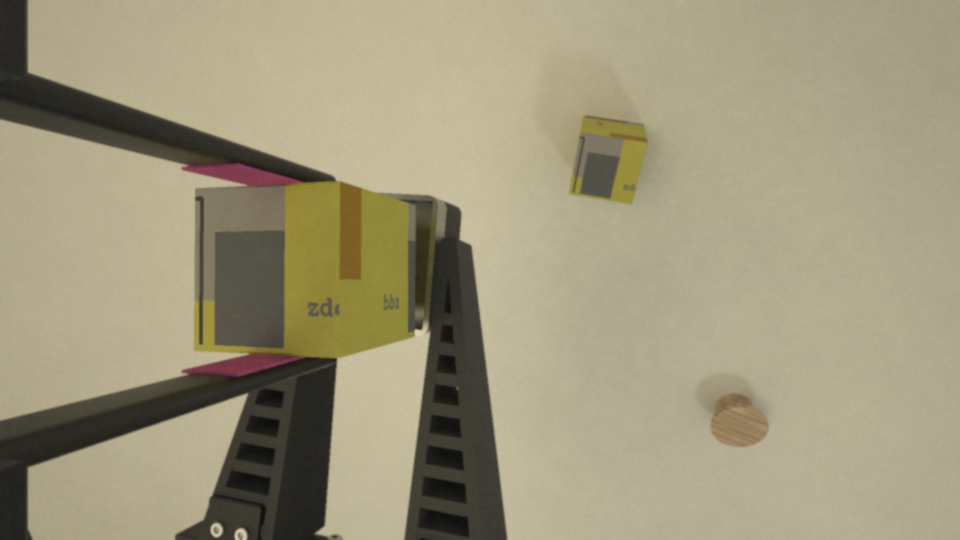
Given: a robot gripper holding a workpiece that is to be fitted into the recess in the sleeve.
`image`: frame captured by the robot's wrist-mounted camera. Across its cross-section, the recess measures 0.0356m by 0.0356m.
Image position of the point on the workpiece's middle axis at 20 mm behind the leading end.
(315, 270)
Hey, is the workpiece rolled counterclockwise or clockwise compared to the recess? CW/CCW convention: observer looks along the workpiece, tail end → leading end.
Counterclockwise
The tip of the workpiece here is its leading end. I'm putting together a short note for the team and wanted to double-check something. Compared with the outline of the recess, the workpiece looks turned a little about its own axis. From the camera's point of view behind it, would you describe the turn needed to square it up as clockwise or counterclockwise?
Clockwise
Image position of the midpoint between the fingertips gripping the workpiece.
(316, 269)
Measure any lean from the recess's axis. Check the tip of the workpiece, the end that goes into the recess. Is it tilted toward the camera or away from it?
Toward the camera
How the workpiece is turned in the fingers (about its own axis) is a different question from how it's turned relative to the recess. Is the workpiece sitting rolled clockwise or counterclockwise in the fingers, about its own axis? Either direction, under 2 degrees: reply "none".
none
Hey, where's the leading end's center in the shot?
(357, 271)
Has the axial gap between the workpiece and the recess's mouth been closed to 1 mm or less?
No
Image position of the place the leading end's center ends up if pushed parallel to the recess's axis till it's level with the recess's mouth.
(366, 271)
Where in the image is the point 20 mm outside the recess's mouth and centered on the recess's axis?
(332, 259)
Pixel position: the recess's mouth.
(368, 260)
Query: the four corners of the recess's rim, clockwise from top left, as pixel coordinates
(316, 194), (432, 201), (422, 330), (307, 316)
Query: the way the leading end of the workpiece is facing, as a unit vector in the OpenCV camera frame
[0.27, 0.01, 0.96]
